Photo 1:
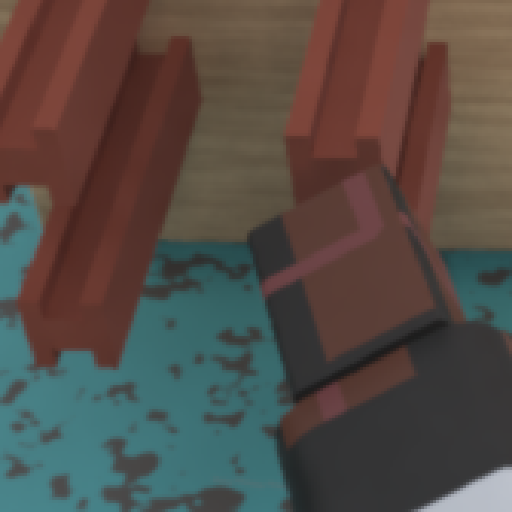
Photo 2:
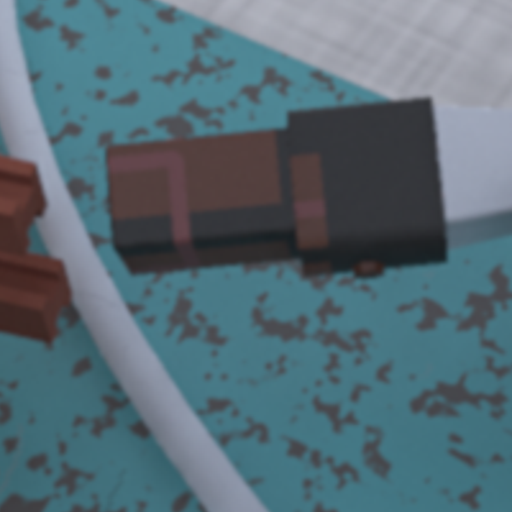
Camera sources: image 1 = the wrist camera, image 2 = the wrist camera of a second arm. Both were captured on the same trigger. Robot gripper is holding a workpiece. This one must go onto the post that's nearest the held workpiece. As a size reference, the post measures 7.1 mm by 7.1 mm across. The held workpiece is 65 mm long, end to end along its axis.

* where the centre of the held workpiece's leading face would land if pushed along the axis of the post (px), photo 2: (37, 194)
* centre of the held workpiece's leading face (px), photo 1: (347, 251)
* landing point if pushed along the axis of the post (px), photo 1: (363, 176)
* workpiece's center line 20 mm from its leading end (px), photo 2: (307, 193)
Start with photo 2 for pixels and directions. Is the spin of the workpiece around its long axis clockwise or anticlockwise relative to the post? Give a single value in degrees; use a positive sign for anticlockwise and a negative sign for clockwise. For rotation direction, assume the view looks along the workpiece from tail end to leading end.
21
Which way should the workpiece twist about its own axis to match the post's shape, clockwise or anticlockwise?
clockwise
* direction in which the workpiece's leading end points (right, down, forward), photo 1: [-0.26, -0.70, 0.66]
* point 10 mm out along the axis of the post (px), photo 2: (121, 230)
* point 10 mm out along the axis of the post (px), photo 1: (317, 261)
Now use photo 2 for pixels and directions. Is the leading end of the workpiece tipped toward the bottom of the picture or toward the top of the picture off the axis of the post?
down
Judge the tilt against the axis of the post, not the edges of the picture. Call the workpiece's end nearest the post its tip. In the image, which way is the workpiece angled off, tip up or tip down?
Tip down
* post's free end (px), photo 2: (30, 210)
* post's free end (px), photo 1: (336, 176)
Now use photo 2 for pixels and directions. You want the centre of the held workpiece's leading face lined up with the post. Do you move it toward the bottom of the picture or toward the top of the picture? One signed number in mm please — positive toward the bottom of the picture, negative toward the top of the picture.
1.7
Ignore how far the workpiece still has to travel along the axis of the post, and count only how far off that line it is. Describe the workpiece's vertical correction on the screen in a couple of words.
Move it down
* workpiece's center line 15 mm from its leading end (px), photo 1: (391, 378)
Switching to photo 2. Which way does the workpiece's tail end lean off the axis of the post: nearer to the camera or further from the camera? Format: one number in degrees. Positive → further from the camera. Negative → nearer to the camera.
9
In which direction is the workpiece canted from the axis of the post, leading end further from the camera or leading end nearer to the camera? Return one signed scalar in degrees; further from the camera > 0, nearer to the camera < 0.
-9
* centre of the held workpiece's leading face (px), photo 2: (117, 212)
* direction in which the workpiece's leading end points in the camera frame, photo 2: [-1.00, 0.10, 0.00]
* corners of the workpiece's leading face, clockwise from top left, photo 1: (241, 232), (382, 157), (448, 270), (315, 339)
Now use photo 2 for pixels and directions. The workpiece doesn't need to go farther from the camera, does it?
No, it doesn't.
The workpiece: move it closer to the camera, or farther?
Closer
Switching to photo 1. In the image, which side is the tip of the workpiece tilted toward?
Left
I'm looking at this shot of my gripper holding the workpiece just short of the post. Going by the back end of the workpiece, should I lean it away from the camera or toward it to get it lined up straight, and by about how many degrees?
Away from the camera, 9°
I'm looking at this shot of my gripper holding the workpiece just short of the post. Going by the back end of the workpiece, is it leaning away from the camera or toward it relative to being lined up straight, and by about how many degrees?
Toward the camera, 9°
